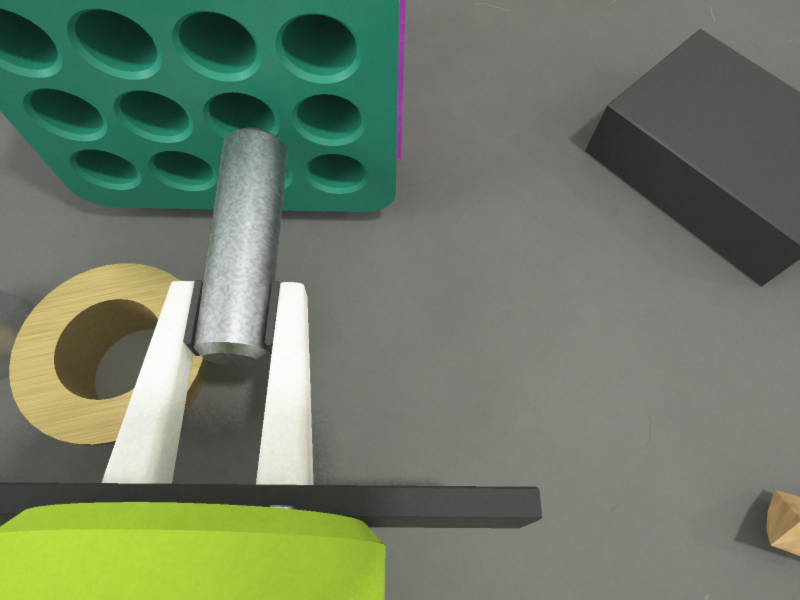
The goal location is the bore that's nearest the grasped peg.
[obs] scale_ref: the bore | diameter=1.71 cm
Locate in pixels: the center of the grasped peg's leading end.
(256,142)
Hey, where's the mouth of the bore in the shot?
(241,119)
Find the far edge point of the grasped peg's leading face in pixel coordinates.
(254,154)
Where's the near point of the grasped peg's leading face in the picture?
(259,128)
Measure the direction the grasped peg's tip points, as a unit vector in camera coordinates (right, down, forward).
[0.02, -0.94, 0.33]
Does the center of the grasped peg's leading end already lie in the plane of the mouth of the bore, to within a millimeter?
no
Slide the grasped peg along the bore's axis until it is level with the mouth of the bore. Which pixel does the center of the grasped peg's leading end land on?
(259,122)
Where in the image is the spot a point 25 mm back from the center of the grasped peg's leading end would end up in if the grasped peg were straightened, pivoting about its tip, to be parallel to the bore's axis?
(245,224)
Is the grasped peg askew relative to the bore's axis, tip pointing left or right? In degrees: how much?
1° left
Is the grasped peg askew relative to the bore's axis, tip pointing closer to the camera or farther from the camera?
closer
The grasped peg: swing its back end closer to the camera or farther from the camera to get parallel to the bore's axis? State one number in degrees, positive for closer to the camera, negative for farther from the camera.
5
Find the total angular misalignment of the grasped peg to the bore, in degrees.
5
